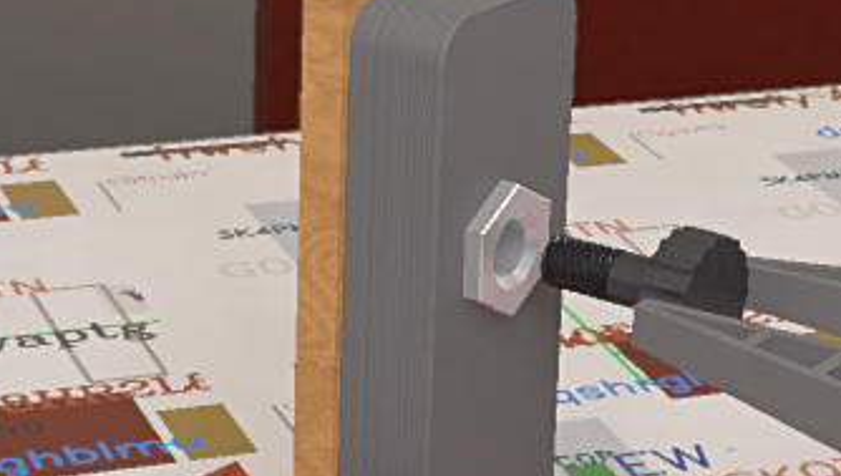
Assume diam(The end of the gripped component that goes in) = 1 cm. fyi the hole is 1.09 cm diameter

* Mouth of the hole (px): [516, 250]
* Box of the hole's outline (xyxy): [499, 221, 532, 280]
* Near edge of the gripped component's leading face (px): [541, 255]
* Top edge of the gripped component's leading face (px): [561, 233]
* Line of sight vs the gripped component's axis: 60°
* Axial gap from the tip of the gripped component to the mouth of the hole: 7.5 mm
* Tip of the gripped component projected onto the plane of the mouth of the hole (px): [519, 249]
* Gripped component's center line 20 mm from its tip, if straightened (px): [648, 285]

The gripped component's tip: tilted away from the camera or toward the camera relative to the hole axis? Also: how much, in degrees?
0°

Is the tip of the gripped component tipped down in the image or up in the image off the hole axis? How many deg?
0°

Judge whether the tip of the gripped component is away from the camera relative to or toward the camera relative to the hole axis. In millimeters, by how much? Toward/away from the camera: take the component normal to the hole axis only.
0.9 mm away
